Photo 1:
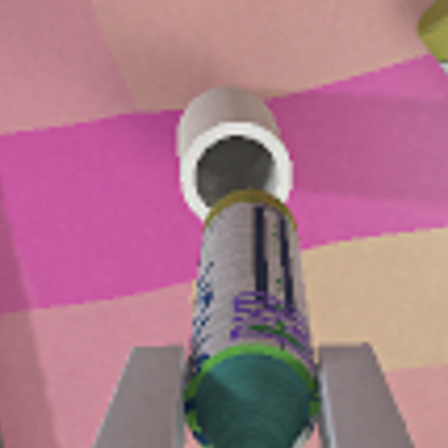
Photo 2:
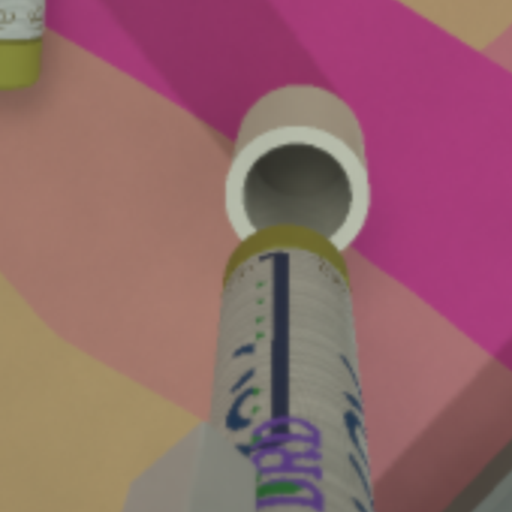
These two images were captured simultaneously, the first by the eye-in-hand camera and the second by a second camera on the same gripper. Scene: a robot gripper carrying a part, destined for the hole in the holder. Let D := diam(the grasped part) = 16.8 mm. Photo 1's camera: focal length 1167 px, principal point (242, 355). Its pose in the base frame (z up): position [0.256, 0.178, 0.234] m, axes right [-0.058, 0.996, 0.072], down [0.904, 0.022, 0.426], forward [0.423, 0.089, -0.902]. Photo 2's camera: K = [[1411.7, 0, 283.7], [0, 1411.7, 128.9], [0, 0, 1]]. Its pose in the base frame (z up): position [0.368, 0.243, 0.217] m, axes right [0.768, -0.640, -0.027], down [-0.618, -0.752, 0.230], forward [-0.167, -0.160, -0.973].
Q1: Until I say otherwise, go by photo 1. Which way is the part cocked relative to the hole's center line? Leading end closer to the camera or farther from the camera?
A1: Farther
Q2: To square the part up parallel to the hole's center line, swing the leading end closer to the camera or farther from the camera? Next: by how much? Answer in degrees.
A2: 2.8° closer
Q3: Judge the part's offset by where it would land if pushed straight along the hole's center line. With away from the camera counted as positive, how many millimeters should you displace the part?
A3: 1.1 mm
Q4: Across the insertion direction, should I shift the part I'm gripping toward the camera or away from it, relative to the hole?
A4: I should shift it away from the camera.
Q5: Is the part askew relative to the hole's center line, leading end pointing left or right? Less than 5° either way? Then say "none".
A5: none
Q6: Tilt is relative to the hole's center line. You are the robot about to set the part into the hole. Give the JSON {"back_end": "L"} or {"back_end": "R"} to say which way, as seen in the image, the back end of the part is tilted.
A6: {"back_end": "L"}
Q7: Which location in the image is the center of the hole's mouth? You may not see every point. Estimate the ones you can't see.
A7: (236, 177)
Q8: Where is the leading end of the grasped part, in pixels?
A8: (250, 233)
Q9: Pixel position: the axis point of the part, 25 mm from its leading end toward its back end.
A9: (250, 282)
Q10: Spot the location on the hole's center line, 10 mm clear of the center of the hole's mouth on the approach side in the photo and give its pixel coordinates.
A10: (239, 192)
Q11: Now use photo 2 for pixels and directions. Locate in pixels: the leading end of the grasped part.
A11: (286, 279)
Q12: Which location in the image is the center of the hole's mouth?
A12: (296, 196)
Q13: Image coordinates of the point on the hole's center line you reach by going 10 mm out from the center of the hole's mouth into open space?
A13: (295, 214)
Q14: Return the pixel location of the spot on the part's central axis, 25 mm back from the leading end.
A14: (286, 366)
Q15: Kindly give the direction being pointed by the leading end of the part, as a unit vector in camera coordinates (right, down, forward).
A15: [0.00, -0.30, 0.95]
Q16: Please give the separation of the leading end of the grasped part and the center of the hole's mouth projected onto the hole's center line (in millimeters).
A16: 37.8
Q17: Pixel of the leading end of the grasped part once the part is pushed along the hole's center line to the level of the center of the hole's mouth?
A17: (292, 201)
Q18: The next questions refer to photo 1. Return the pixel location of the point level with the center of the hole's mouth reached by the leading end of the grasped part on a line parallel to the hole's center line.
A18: (236, 172)
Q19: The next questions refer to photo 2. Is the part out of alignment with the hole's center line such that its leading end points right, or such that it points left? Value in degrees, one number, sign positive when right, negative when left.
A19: -1.8
